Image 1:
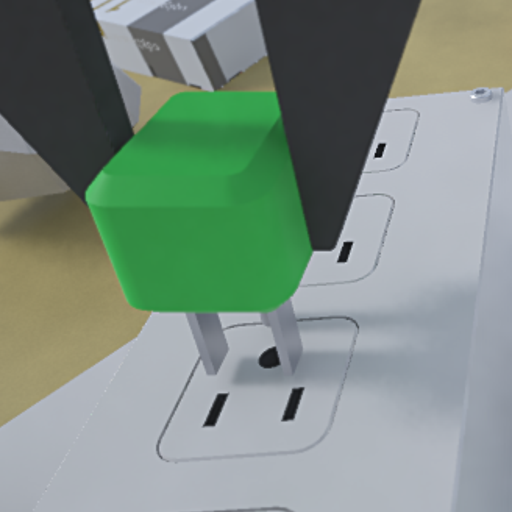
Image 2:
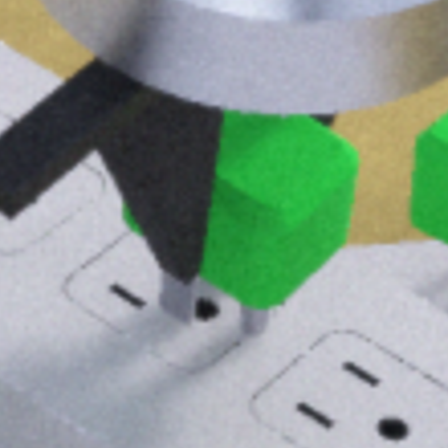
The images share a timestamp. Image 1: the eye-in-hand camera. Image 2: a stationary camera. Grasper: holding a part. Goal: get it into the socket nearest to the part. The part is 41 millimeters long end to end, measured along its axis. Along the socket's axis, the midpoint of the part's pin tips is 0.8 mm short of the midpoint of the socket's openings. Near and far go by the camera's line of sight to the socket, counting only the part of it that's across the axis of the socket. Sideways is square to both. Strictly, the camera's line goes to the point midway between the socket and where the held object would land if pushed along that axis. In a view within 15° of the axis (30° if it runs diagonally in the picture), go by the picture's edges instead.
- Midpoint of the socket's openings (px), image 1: (263, 382)
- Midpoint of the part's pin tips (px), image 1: (265, 342)
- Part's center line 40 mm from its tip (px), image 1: (208, 138)
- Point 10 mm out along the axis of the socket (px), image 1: (243, 339)
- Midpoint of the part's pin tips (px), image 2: (224, 308)
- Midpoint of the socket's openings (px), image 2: (175, 292)
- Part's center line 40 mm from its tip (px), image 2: (245, 142)
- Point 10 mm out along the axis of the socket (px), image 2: (182, 247)
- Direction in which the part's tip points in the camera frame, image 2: [-0.14, 0.75, 0.65]
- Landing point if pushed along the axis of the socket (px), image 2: (224, 311)
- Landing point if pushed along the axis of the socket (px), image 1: (267, 346)
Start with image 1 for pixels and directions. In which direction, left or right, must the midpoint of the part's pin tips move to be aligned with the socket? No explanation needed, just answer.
Left
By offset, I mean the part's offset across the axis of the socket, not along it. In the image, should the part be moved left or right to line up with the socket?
Left
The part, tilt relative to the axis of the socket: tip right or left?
Left
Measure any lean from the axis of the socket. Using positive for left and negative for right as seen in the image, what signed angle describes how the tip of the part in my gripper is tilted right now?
6°
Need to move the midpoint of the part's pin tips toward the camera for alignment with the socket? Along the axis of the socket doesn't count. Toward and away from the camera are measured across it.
Yes
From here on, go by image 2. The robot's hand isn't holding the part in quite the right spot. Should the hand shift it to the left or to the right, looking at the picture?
It should shift it to the left.
